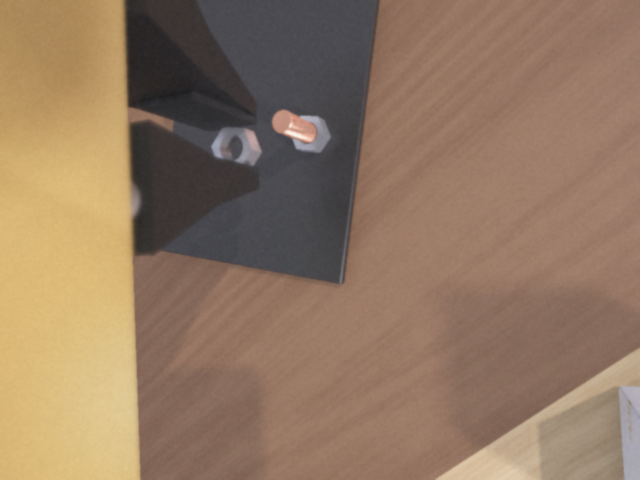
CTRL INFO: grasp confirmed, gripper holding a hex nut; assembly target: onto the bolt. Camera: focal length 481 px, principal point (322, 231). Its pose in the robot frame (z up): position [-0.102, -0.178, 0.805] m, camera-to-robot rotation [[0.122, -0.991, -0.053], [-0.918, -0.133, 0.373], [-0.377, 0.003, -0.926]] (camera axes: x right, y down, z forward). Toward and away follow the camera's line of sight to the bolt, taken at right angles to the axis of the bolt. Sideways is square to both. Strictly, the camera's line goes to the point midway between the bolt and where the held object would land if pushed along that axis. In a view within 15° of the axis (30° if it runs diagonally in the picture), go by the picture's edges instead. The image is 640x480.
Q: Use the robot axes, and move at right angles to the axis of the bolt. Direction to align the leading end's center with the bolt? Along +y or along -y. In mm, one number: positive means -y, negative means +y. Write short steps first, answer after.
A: Move down in the image ≈ -10.4 mm, along [-0.97, 0.24, 0.00]
Move farther from the camera ≈ -2.7 mm, along [0.24, 0.97, 0.00]
y: -10.4 × 0.24 + -2.7 × 0.97 = -5.1 mm
So: +5.1
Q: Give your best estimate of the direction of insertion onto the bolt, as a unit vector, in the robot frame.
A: [0.00, 0.00, -1.00]
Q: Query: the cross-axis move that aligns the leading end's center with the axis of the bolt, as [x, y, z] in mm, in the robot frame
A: [9.4, -5.1, 0.0]
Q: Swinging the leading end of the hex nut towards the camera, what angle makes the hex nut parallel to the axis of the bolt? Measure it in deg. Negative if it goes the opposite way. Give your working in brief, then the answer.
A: If it were straight, the hex nut would be seen about 33° from end-on
It's seen about 31° from end-on
Its back end leans 33 - 31 = 2° closer to the camera, so its leading end points farther from the camera
So: +2
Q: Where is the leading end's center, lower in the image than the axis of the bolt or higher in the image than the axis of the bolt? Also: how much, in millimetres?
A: lower, 10.4 mm
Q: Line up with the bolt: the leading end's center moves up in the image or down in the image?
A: up
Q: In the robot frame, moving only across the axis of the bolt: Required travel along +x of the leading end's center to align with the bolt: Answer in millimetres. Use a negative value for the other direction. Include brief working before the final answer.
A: Move down in the image ≈ -10.4 mm, along [-0.97, 0.24, 0.00]
Move farther from the camera ≈ -2.7 mm, along [0.24, 0.97, 0.00]
x: -10.4 × -0.97 + -2.7 × 0.24 = 9.4 mm
So: +9.4
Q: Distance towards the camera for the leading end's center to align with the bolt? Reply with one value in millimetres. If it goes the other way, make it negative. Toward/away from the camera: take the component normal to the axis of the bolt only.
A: +2.7
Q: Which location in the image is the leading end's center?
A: (242, 151)
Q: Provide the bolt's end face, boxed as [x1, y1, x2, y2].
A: [271, 109, 291, 132]
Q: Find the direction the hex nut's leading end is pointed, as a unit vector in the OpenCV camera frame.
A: [0.35, -0.01, 0.94]
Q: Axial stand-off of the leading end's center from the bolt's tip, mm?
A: 8.9 mm
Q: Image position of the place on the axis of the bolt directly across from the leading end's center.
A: (265, 113)
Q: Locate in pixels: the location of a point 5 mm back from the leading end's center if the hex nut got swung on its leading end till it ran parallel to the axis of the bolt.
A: (231, 147)
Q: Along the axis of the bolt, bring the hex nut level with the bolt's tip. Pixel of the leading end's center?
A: (260, 156)
